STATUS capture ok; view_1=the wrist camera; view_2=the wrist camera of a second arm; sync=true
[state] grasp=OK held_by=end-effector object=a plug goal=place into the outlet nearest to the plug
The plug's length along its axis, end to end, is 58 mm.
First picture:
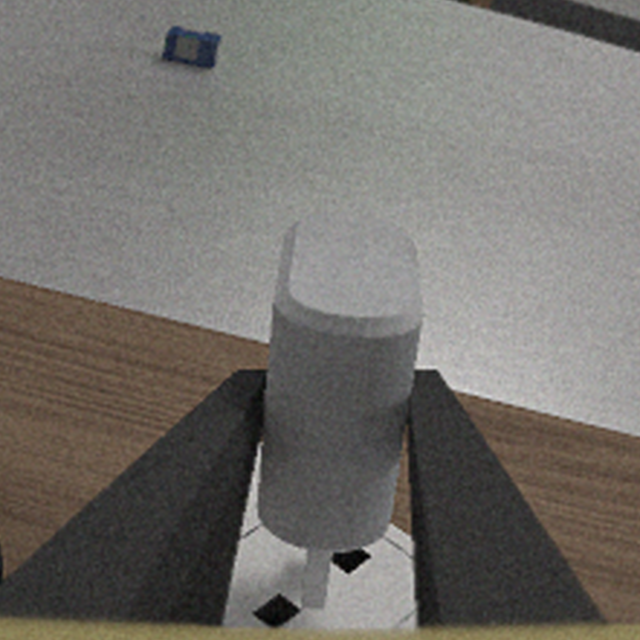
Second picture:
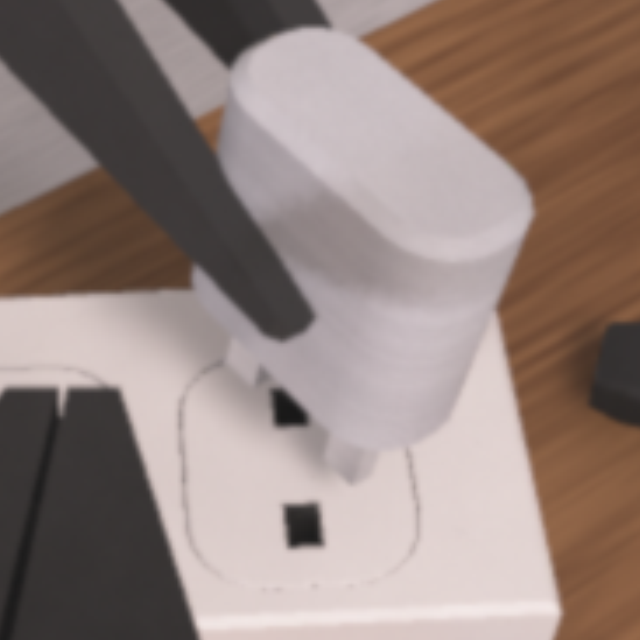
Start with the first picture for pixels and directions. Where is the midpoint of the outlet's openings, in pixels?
(314, 583)
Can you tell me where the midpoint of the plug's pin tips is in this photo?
(315, 558)
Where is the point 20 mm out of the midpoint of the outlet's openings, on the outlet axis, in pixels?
(337, 505)
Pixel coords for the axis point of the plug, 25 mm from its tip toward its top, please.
(329, 443)
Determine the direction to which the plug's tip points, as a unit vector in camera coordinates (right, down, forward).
[-0.12, 0.86, 0.49]
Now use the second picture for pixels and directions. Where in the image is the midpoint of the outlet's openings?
(296, 464)
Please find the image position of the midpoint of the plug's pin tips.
(297, 419)
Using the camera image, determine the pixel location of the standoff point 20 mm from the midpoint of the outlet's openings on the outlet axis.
(302, 383)
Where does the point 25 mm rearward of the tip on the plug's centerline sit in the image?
(329, 308)
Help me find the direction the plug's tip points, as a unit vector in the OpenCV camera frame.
[-0.10, 0.62, 0.78]
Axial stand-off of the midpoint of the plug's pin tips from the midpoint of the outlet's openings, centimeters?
0.8 cm
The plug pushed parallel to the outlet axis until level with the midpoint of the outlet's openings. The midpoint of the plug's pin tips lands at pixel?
(294, 451)
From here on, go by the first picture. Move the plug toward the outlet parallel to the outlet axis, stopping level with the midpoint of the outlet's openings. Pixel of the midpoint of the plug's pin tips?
(306, 589)
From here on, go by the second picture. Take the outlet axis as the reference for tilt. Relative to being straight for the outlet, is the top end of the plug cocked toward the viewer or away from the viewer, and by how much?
Away from the viewer, 2°
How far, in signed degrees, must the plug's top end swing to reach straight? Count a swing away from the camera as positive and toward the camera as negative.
-2°
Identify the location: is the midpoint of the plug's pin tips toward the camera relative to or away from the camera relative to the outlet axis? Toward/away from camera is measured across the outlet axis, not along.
Away
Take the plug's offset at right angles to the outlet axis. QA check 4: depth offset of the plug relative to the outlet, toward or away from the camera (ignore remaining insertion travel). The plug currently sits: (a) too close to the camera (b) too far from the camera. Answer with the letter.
b
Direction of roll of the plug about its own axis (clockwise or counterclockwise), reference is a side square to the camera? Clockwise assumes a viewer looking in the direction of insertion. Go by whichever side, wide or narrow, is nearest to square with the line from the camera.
Clockwise
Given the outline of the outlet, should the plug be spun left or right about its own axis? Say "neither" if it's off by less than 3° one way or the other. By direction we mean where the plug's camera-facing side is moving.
Left
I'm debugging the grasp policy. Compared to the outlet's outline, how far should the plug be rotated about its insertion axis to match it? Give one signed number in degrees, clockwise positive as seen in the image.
36°
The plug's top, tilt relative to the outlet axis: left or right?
Right
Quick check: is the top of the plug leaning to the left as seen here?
No.
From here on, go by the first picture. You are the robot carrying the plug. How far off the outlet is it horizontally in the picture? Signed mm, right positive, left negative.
-1 mm
